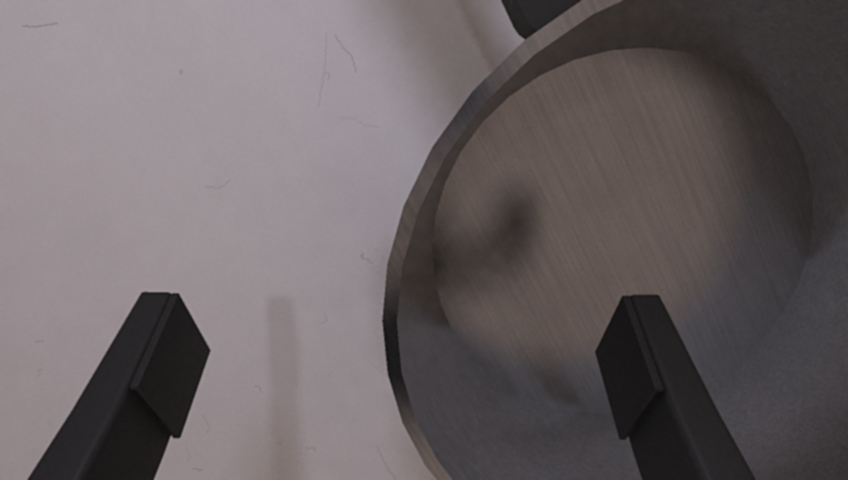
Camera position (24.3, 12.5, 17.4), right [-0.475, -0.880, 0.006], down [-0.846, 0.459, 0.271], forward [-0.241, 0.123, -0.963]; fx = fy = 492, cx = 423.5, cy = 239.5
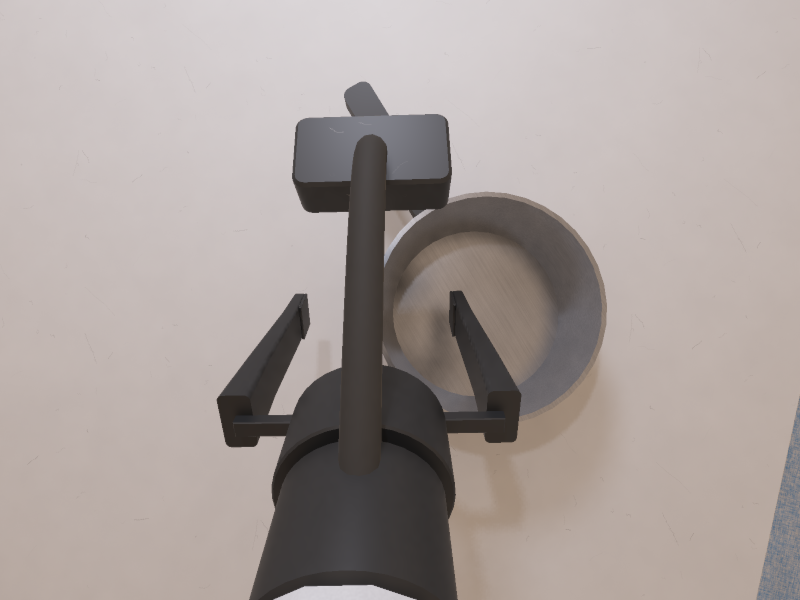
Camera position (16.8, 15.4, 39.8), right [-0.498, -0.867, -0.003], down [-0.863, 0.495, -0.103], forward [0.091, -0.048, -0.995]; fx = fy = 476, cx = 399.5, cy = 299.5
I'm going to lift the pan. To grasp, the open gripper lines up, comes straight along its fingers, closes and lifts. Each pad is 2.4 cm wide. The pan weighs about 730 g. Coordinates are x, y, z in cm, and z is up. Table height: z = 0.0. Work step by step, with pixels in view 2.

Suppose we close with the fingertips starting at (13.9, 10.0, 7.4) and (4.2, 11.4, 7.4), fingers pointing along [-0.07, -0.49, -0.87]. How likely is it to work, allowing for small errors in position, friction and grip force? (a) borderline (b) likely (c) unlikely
Open fingertips: (491, 345) and (548, 485)
Their height above the table: 7.4 cm
Way in: clear.
Between the pads: nothing. They close 0.2 cm short of it.
Answer: c
